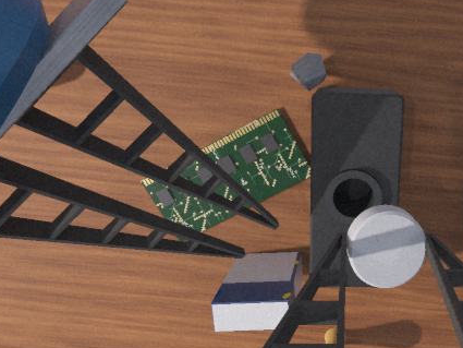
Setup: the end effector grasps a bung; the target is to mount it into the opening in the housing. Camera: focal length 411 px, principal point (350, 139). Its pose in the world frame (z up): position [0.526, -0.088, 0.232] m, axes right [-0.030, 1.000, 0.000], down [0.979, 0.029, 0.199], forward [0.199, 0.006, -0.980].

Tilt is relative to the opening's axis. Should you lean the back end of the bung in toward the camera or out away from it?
away

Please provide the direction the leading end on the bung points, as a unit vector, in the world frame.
[0.09, -0.13, -0.99]

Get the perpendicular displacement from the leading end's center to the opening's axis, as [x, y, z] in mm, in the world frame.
[0.9, -8.5, 0.0]

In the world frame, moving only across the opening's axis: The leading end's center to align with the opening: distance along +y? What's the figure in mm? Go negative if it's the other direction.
-8.5

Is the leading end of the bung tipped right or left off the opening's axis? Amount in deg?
Left, 8 degrees

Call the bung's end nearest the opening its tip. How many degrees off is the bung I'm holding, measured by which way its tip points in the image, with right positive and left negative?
-8°

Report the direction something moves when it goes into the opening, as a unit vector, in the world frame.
[0.00, 0.00, -1.00]

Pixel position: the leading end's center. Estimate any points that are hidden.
(374, 226)

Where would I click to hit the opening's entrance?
(353, 198)

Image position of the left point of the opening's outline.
(333, 199)

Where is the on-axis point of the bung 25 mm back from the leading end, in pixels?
(387, 249)

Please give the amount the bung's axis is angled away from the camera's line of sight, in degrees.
21 degrees

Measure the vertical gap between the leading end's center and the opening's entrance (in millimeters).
36.3 mm

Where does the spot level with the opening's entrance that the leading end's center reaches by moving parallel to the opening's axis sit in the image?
(370, 196)
